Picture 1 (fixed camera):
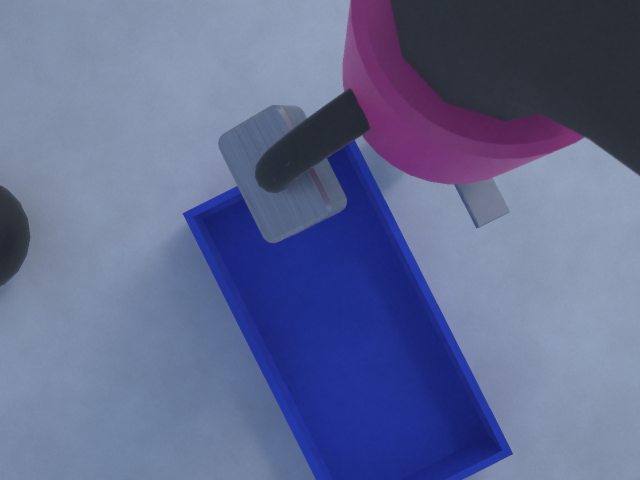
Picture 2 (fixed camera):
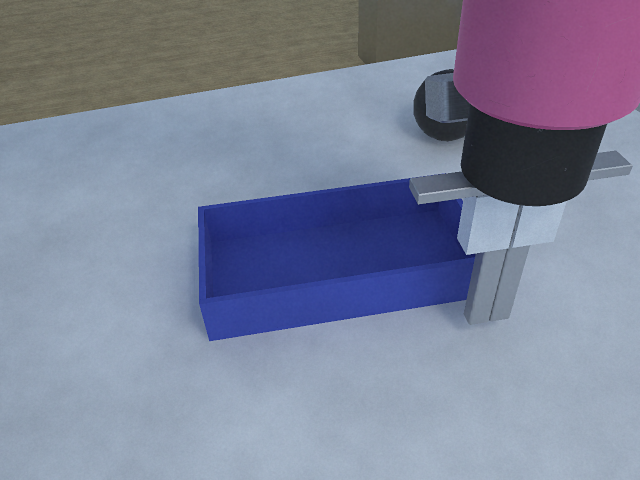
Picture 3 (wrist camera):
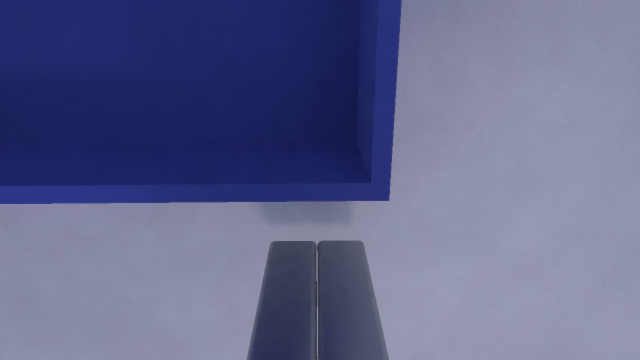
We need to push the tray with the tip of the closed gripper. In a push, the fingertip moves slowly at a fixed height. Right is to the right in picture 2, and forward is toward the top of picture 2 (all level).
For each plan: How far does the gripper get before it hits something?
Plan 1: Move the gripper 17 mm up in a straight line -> All the way
